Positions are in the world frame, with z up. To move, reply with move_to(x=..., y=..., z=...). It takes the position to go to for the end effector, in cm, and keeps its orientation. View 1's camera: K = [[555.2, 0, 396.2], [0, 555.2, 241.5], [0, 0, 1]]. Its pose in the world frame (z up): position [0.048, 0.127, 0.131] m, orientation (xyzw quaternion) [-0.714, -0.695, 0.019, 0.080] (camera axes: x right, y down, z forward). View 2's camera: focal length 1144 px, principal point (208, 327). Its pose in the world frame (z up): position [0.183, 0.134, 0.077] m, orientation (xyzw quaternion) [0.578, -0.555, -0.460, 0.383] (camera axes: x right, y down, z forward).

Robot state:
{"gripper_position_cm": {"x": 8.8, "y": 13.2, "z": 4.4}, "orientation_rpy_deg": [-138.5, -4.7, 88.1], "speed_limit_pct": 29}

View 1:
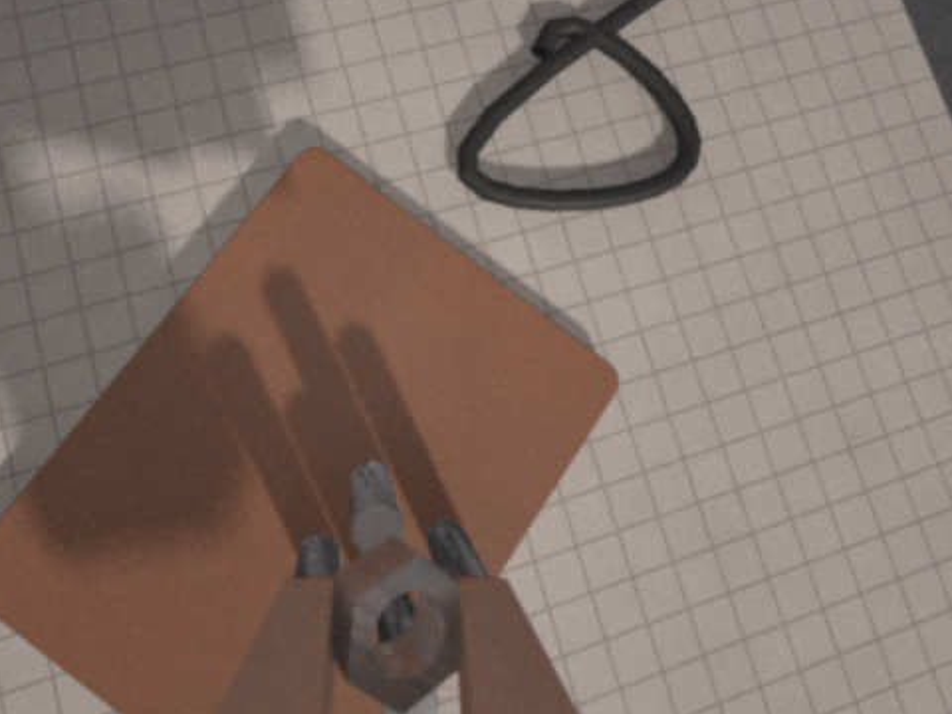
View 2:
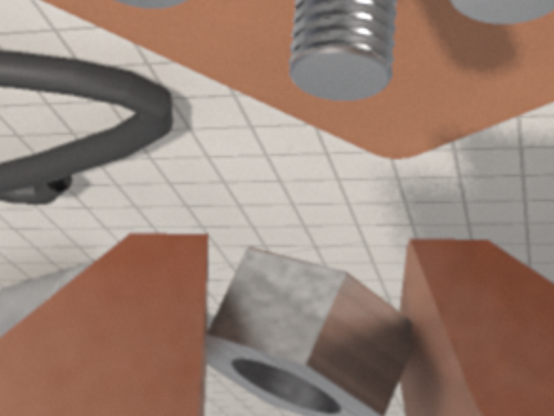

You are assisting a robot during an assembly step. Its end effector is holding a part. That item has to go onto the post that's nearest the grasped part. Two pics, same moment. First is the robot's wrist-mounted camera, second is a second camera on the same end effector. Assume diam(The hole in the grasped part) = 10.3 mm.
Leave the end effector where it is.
move_to(x=8.8, y=13.2, z=4.4)
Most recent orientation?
[-138.5, -4.7, 88.1]
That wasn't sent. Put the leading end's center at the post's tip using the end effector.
move_to(x=8.6, y=13.2, z=2.1)
